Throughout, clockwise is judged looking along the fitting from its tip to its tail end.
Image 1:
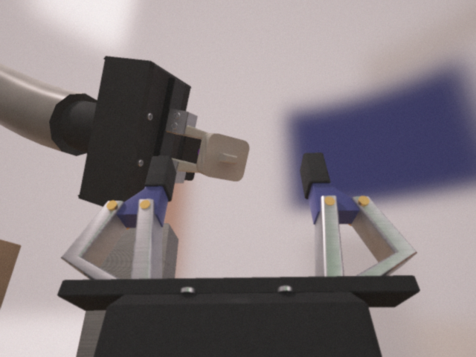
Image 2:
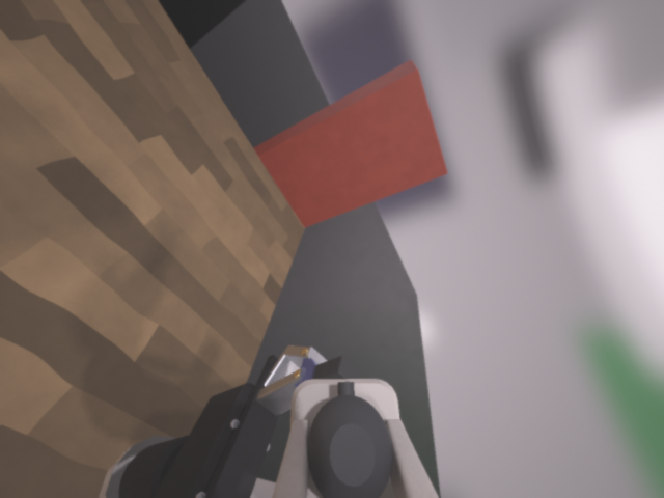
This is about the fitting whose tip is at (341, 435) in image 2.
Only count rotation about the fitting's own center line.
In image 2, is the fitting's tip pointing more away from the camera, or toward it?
away
